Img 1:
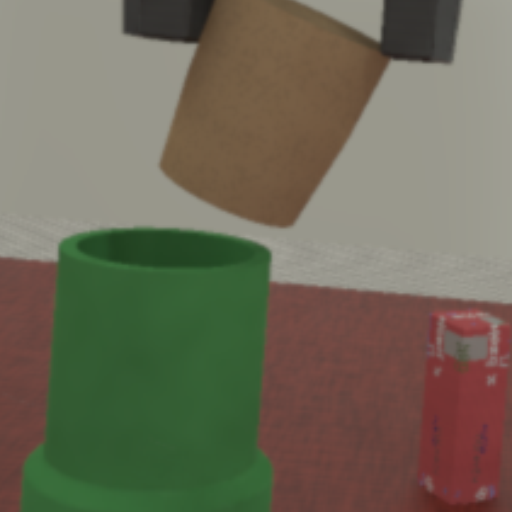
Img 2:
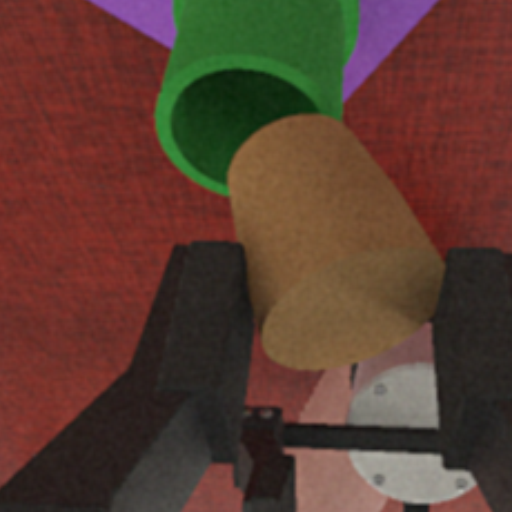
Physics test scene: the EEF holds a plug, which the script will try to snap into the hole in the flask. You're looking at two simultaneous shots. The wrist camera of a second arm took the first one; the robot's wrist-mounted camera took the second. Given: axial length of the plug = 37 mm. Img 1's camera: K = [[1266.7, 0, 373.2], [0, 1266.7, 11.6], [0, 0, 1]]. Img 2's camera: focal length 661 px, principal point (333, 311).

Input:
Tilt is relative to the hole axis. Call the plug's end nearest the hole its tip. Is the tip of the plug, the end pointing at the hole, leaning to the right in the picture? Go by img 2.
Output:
No

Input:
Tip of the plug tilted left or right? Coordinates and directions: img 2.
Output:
Left

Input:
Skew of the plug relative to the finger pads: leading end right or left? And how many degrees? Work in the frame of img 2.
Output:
Left, 21 degrees

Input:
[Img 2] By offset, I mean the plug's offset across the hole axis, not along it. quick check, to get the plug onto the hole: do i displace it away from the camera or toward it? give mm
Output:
away from the camera, 2.7 mm

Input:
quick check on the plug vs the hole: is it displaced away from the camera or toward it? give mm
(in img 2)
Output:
toward the camera, 2.7 mm
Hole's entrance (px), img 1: (166, 248)
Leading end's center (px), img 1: (227, 192)
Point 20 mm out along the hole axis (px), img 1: (174, 141)
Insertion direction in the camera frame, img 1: [-0.08, 1.00, 0.01]
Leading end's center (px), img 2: (294, 170)
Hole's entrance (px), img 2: (249, 135)
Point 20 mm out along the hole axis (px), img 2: (238, 204)
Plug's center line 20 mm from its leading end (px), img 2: (326, 243)
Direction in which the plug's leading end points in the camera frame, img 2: [-0.33, -0.79, 0.52]
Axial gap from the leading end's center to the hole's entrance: 11.3 mm
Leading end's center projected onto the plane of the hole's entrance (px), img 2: (298, 133)
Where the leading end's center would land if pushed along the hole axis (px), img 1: (222, 252)

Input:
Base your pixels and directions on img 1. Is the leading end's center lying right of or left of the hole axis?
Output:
Right

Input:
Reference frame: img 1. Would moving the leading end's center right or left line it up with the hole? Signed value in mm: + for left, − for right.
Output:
10.5
